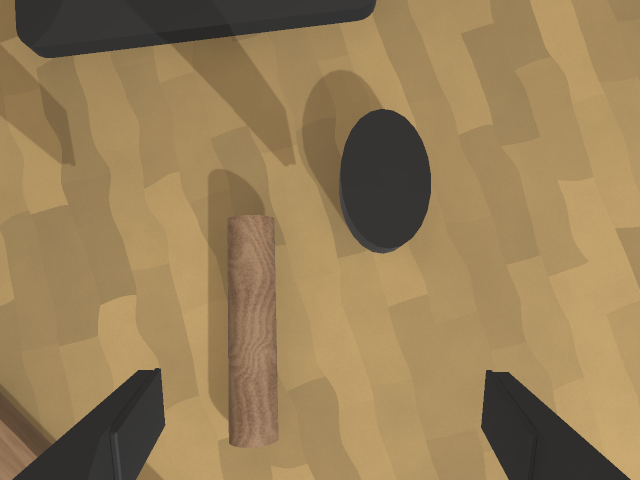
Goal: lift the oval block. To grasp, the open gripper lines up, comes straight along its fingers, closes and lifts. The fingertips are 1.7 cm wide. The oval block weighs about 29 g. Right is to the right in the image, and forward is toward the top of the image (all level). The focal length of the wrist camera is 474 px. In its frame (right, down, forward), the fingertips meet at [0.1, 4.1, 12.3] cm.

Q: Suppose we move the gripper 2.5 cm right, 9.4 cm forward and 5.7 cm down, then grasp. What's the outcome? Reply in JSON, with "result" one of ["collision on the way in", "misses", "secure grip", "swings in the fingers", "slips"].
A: {"result": "secure grip"}

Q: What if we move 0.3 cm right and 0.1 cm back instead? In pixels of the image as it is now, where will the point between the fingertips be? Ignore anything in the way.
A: [335, 402]
